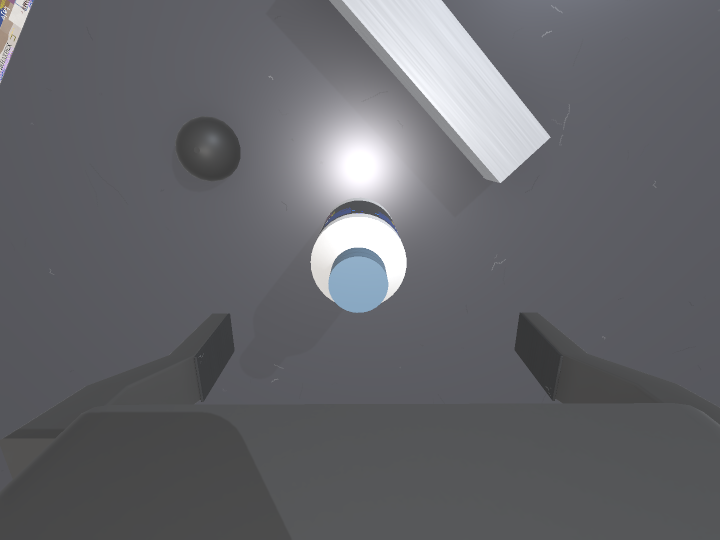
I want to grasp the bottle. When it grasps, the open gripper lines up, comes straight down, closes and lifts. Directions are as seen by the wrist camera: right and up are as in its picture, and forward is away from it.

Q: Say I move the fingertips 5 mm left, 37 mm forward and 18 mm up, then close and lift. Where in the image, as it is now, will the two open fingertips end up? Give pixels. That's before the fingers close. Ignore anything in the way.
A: (249, 280) and (472, 279)

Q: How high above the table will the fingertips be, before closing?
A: 111 mm

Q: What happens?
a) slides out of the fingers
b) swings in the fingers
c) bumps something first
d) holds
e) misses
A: e

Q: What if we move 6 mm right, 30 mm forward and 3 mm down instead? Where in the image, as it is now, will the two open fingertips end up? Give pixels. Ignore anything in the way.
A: (270, 327) and (502, 326)

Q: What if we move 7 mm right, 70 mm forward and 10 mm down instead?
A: (289, 329) and (477, 329)

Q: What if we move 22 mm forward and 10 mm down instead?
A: (250, 348) and (494, 347)

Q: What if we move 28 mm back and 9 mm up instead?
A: (199, 318) and (557, 317)

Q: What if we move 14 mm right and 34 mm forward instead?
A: (290, 320) and (517, 319)

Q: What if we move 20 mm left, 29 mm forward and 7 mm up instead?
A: (209, 304) and (442, 303)
